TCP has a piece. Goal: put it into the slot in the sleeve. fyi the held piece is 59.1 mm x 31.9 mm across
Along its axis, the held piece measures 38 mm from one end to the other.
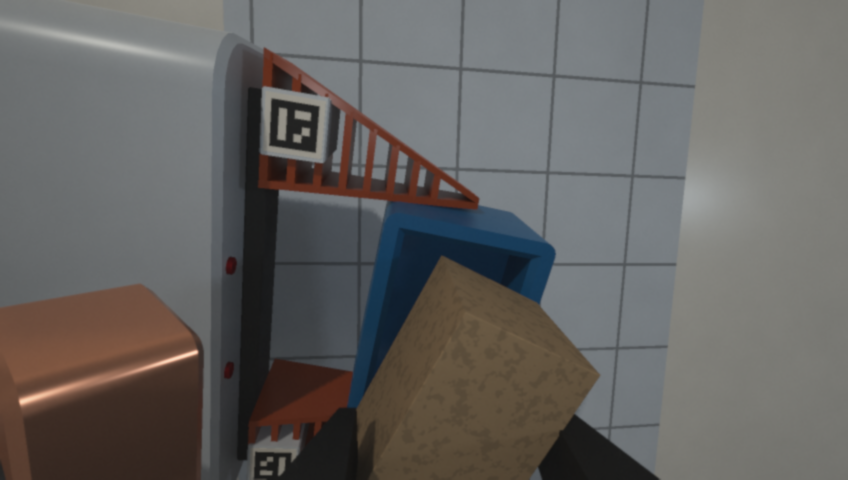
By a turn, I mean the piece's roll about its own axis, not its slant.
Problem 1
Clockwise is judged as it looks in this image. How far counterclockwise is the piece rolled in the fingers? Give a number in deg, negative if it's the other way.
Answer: -27
